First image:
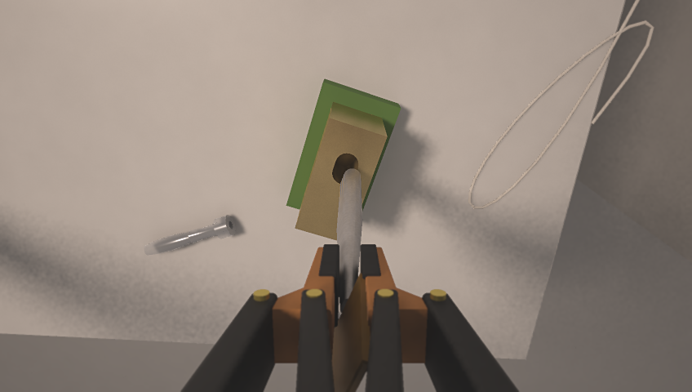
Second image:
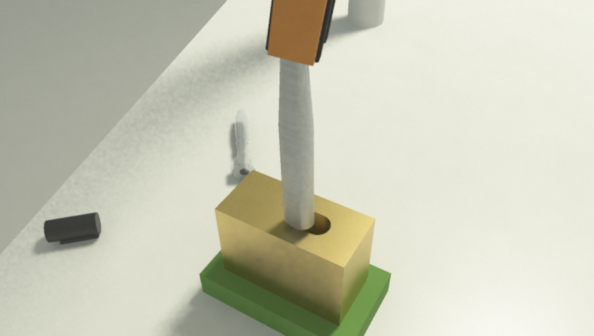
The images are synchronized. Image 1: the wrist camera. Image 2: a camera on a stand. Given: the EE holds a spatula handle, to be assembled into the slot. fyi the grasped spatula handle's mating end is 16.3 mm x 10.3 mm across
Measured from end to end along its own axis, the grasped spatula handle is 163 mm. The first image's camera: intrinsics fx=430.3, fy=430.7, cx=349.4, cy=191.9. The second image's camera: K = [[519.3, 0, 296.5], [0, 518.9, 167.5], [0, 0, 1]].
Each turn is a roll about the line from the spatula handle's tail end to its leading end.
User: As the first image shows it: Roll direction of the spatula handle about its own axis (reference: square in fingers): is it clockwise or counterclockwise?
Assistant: clockwise
